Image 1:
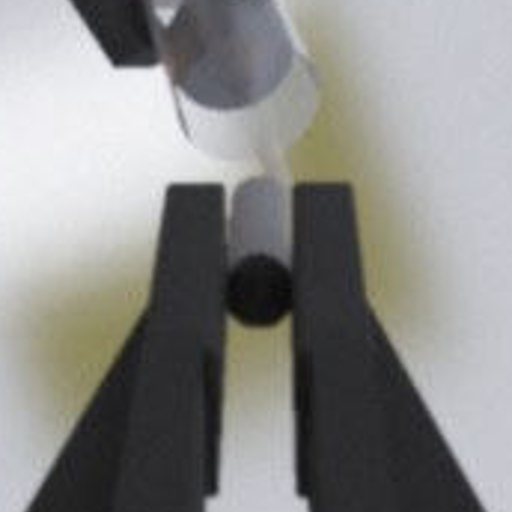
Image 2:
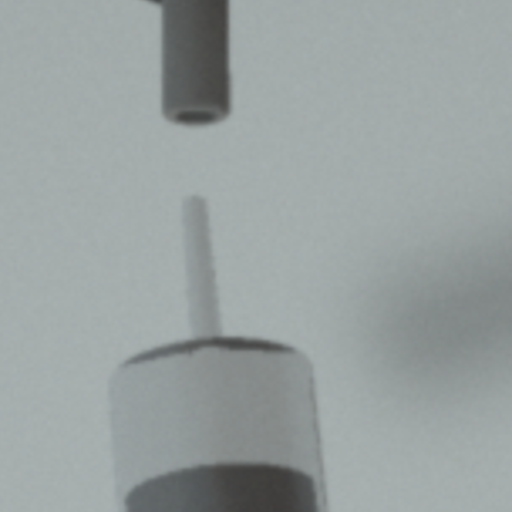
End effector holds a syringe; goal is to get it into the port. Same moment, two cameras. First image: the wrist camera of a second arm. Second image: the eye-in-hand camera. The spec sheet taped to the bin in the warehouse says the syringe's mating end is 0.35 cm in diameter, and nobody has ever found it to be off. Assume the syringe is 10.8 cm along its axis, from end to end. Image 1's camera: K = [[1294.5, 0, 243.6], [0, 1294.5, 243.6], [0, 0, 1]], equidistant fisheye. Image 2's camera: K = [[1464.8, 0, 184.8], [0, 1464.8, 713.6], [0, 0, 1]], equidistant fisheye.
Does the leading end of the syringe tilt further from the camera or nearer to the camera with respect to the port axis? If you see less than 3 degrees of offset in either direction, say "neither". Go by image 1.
Further
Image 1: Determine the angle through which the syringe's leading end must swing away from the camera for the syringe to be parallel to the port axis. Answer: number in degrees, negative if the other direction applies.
-9
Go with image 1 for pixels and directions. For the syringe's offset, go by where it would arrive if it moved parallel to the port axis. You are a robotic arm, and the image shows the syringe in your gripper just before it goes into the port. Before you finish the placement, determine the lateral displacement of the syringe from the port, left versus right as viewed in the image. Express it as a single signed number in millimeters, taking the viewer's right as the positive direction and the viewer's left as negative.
+2.7 mm
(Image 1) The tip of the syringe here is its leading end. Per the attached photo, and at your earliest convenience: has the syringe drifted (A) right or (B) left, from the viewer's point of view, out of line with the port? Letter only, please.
A
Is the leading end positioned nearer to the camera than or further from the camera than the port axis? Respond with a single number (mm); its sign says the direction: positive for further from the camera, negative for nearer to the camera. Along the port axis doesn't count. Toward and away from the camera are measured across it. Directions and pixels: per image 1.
2.7
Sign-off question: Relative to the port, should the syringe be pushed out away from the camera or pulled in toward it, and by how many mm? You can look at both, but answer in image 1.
In toward the camera, 2.7 mm
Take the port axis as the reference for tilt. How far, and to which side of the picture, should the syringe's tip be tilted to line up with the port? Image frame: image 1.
12° to the left
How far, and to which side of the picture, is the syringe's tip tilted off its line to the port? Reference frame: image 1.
12° to the right
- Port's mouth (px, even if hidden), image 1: (260, 199)
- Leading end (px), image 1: (280, 186)
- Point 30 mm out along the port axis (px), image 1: (260, 103)
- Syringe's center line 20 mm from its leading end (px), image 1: (250, 106)
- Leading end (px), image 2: (193, 202)
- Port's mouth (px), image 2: (196, 117)
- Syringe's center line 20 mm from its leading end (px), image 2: (209, 367)
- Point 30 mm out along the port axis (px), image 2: (199, 386)
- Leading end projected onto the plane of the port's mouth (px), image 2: (192, 127)
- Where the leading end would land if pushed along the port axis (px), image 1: (281, 218)
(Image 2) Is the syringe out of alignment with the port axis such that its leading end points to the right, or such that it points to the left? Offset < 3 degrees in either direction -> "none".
Left
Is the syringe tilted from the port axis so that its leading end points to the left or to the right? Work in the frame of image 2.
Left
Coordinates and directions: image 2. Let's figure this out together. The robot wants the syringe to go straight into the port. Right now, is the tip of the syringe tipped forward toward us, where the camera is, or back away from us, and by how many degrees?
Back away from us, 14 degrees.
